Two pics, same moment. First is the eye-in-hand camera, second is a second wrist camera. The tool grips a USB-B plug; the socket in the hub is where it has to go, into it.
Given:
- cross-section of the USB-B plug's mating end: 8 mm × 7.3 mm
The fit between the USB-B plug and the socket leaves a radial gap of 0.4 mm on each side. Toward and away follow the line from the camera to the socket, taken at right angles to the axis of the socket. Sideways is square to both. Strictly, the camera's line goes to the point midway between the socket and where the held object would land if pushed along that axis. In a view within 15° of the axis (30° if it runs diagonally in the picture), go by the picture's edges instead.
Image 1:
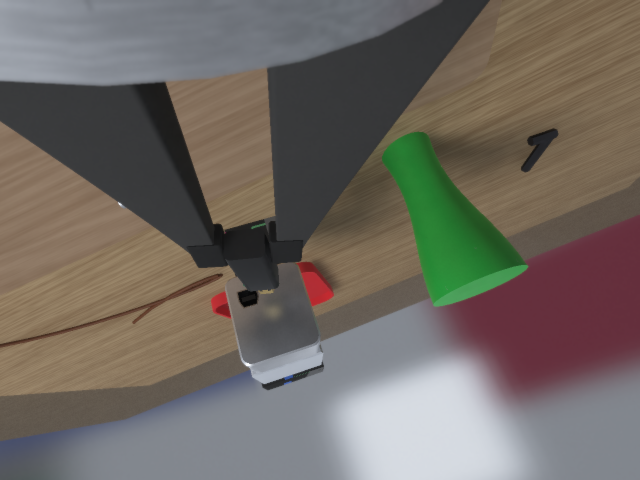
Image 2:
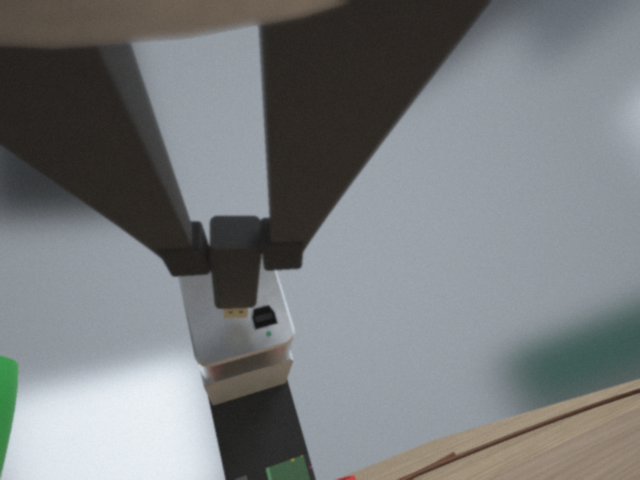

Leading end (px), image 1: (266, 285)
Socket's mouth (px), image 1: (248, 297)
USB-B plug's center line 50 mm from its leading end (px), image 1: (244, 244)
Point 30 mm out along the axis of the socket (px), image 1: (236, 276)
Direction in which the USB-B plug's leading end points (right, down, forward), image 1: [0.02, 0.38, 0.93]
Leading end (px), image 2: (235, 308)
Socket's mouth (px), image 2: (263, 316)
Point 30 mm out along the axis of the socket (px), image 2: (266, 287)
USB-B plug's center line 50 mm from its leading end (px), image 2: (235, 233)
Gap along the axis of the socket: 13.1 mm
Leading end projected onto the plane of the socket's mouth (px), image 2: (236, 319)
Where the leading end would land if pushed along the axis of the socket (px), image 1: (269, 294)
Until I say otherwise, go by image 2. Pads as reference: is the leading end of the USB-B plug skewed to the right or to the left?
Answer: Left
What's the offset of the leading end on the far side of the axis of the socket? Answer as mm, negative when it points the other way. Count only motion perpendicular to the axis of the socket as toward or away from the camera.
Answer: -0.9
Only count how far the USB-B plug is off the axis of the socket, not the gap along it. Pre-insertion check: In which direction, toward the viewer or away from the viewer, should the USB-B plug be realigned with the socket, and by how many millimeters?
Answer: Away from the viewer, 0.9 mm
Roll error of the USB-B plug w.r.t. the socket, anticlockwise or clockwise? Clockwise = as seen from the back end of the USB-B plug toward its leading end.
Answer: Clockwise
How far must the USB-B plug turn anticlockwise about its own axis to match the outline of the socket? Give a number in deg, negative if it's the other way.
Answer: 12
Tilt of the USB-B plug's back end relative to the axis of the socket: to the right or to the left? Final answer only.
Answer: Right
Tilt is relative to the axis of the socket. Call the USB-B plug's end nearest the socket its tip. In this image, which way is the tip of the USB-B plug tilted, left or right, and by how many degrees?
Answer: Left, 2 degrees
